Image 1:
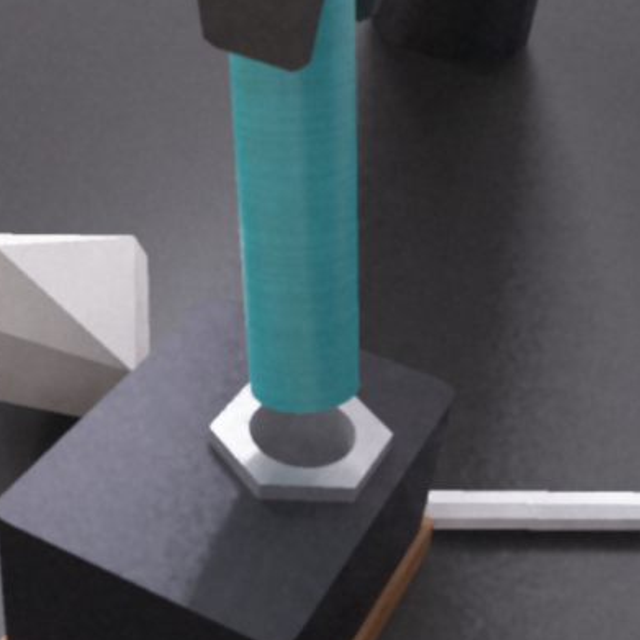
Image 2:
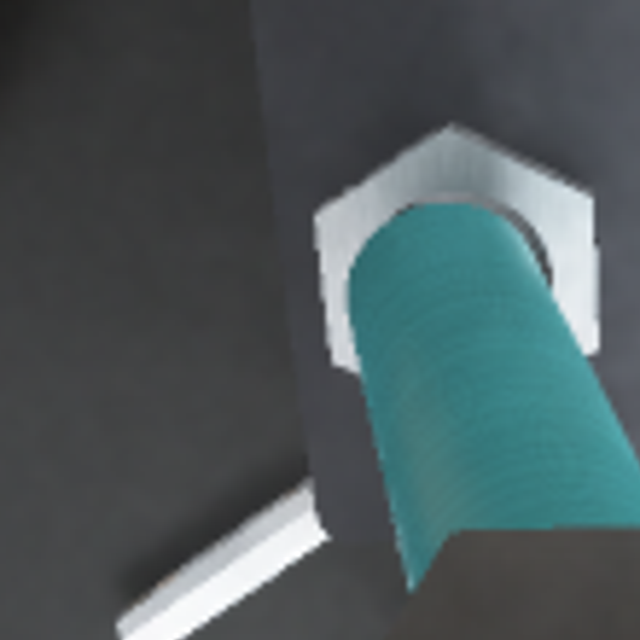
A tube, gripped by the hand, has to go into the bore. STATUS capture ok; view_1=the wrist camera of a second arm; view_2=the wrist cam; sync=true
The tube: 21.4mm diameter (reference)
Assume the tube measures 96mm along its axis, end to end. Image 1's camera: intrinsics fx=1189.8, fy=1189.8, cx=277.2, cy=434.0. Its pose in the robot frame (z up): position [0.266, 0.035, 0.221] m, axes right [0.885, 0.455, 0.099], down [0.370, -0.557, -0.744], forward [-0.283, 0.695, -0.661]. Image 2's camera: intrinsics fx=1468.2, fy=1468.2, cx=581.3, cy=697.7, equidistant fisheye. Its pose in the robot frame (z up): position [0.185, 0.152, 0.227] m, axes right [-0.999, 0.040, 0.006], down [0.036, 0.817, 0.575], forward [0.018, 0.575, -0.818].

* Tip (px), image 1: (304, 386)
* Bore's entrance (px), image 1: (302, 430)
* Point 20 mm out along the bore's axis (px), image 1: (313, 353)
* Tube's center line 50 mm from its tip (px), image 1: (295, 133)
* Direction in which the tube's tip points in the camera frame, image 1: [0.04, 0.87, 0.50]
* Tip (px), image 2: (442, 292)
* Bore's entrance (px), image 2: (458, 281)
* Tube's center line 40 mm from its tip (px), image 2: (511, 484)
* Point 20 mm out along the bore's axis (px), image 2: (445, 341)
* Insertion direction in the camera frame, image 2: [-0.01, -0.58, 0.82]
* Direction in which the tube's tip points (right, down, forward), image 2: [-0.23, -0.64, 0.73]
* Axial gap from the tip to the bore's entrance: 14.5 mm
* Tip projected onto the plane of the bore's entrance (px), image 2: (452, 252)
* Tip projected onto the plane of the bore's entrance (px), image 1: (296, 441)

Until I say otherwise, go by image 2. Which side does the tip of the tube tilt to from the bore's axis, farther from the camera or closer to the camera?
Closer

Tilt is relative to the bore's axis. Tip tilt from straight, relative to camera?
3° toward the camera.

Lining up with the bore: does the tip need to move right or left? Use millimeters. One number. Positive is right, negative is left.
1.5

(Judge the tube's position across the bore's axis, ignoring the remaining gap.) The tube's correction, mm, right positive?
1.5 mm

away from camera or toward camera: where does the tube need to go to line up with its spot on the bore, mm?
away from camera, 3.5 mm

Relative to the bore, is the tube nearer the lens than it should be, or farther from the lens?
Nearer

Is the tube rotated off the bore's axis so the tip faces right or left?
Left

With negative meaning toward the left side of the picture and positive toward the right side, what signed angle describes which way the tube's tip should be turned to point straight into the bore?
+14°

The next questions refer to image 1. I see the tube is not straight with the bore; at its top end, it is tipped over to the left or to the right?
It is tipped to the left.

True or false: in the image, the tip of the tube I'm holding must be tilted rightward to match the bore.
False

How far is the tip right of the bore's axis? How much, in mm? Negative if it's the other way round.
-0.9
